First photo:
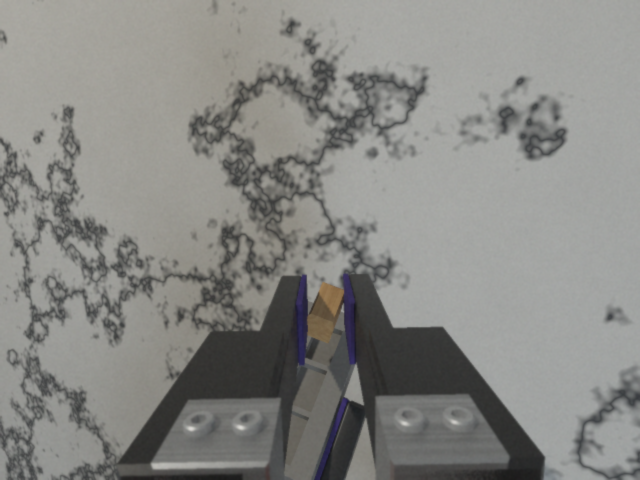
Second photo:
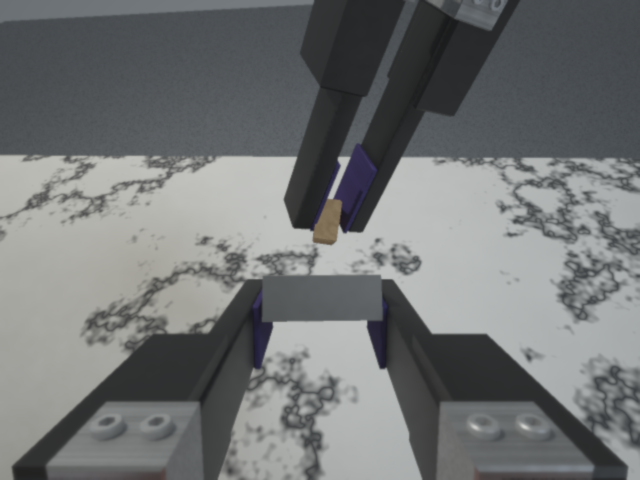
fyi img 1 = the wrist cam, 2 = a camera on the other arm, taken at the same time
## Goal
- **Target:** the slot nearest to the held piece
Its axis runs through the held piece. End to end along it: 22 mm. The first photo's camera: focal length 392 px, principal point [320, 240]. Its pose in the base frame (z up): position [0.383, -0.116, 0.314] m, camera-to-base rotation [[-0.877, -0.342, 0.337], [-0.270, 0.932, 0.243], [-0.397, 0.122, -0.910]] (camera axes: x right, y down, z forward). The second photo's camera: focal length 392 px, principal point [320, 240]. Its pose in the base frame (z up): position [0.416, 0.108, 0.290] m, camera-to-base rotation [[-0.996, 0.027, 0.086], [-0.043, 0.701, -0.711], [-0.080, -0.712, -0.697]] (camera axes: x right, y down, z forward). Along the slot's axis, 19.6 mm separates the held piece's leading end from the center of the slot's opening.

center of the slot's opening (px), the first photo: [323, 343]
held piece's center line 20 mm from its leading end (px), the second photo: [328, 204]
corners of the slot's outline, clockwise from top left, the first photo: [317, 322], [343, 331], [329, 366], [302, 356]

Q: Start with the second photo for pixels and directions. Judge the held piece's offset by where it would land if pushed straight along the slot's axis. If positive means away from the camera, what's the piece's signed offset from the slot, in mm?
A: +0.8 mm

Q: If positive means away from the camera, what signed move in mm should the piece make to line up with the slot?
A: -0.8 mm
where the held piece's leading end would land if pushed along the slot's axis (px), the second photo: [324, 281]
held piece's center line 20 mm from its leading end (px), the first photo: [327, 303]
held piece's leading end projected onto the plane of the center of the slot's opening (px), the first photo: [323, 342]
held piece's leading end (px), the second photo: [323, 242]
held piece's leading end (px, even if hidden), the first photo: [323, 322]

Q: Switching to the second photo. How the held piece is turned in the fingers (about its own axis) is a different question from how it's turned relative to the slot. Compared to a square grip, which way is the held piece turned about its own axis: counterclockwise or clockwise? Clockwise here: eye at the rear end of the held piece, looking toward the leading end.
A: clockwise
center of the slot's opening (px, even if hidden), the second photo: [324, 281]

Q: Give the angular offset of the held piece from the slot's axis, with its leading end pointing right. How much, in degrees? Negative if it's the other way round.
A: -8.5

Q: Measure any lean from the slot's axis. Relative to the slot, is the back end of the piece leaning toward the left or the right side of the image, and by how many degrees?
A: Toward the right side, 8.5 degrees
